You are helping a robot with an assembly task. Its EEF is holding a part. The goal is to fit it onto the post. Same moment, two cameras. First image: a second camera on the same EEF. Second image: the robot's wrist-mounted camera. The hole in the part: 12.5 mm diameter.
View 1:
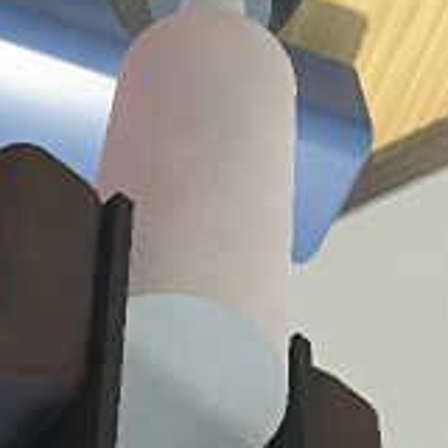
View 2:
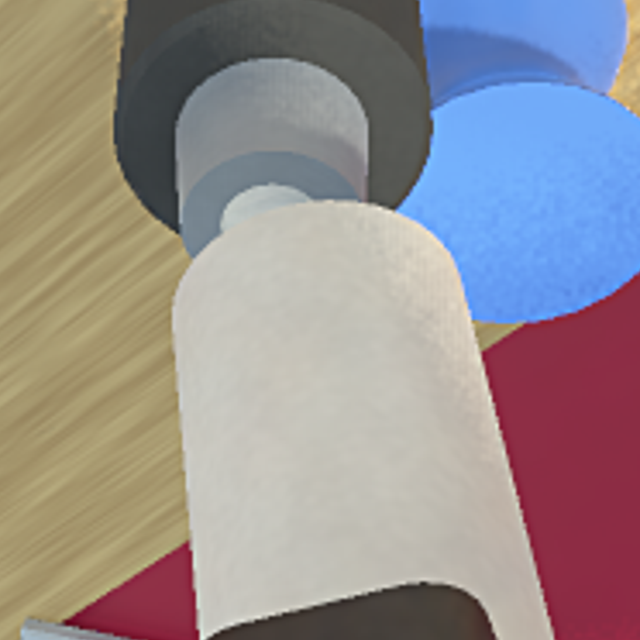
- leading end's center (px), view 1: (206, 91)
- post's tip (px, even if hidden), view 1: (215, 39)
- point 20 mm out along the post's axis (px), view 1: (232, 164)
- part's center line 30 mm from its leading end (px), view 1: (180, 306)
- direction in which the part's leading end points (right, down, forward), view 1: [0.12, -0.65, 0.75]
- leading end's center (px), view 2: (315, 308)
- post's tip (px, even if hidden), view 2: (272, 289)
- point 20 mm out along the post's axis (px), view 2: (273, 578)
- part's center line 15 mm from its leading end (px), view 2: (355, 541)
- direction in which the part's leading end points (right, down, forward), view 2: [-0.01, -0.67, 0.75]
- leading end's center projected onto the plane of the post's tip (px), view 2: (314, 261)
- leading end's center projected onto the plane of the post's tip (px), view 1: (203, 69)
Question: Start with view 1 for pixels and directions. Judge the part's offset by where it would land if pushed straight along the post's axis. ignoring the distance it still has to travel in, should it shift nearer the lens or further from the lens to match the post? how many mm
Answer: nearer the lens, 2.5 mm
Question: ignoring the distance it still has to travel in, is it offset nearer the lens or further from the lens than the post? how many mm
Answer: further from the lens, 2.5 mm
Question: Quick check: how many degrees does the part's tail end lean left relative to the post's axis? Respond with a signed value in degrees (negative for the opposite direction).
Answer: 6
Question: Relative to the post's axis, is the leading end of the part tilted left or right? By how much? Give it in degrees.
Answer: right, 6°
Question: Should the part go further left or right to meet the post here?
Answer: right
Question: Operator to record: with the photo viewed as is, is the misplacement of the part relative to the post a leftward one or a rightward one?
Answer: Leftward
